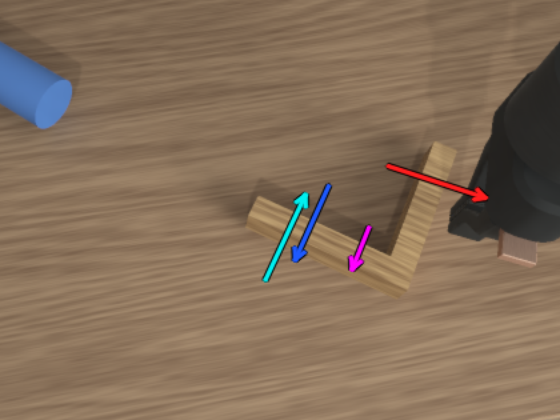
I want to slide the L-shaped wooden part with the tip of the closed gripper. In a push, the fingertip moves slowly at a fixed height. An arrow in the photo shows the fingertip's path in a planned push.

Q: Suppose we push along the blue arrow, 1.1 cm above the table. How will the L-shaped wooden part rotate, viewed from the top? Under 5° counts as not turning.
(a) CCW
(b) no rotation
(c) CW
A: a
